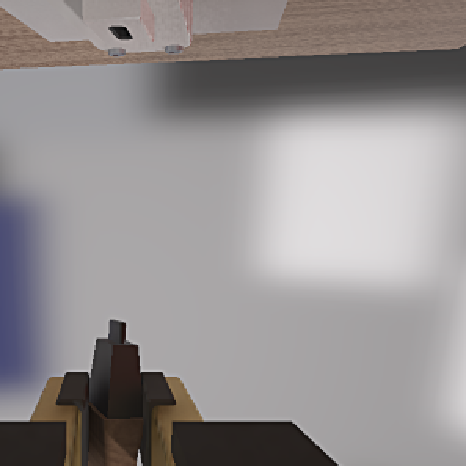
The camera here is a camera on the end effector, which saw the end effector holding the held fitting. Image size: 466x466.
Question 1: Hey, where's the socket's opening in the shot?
(121, 33)
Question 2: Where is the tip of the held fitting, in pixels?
(117, 320)
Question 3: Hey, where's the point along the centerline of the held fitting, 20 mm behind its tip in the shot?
(113, 396)
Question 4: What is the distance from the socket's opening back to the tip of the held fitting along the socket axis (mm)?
67.2
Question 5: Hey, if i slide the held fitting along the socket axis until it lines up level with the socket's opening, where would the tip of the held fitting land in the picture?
(118, 31)
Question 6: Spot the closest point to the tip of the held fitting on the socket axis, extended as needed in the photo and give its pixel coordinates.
(120, 319)
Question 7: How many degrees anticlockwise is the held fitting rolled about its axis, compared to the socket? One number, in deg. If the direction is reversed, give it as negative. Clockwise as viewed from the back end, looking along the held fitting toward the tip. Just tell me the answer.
-27
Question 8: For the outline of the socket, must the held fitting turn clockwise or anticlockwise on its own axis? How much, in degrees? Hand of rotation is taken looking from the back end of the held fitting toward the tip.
27° anticlockwise
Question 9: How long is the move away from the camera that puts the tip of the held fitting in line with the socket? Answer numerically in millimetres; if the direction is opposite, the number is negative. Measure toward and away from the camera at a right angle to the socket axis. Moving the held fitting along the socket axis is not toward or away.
1.5
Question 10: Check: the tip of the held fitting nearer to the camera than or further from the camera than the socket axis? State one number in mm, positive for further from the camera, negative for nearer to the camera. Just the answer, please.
-1.5
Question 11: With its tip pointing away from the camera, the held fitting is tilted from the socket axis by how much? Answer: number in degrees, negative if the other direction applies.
12
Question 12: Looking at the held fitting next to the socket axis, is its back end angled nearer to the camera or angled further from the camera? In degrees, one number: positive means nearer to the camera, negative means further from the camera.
12
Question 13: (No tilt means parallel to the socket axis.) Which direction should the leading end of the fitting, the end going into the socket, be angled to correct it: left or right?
left
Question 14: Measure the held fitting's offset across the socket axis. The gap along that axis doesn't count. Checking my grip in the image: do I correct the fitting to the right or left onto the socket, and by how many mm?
Right, 0.7 mm
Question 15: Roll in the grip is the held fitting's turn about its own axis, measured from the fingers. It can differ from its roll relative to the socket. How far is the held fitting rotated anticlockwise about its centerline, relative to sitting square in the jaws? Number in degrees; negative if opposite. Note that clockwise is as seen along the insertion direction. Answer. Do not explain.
-15
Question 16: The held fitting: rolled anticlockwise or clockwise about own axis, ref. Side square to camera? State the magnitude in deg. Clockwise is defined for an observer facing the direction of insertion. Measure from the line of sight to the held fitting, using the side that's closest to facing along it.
17° clockwise
